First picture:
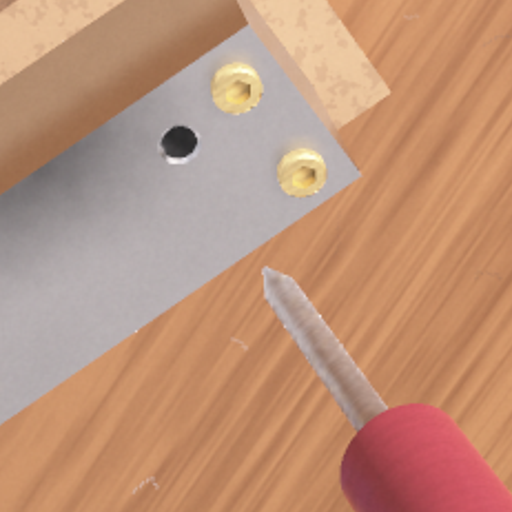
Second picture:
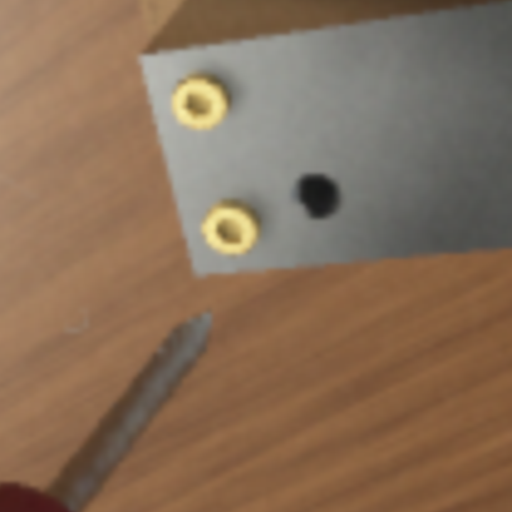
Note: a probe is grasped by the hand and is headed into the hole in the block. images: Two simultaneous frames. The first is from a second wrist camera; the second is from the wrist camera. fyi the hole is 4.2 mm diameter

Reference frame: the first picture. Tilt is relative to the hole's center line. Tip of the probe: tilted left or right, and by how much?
Left by 7°
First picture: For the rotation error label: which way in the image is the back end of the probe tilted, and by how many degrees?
Right, 7°
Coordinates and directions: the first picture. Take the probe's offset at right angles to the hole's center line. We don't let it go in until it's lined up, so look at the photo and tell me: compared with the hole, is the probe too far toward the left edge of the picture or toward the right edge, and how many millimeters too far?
Toward the right edge, 3.7 mm
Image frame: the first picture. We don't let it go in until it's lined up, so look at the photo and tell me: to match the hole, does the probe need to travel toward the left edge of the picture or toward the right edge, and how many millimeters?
Toward the left edge, 3.7 mm
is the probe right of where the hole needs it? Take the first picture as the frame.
yes
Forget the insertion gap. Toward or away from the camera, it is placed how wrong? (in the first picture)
Too far away from the camera
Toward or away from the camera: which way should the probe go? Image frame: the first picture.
Toward the camera
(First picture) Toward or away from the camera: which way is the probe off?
Away from the camera
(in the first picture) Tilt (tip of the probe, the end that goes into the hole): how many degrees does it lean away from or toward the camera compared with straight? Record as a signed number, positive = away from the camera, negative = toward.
2°
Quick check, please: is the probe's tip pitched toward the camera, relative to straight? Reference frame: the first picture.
No
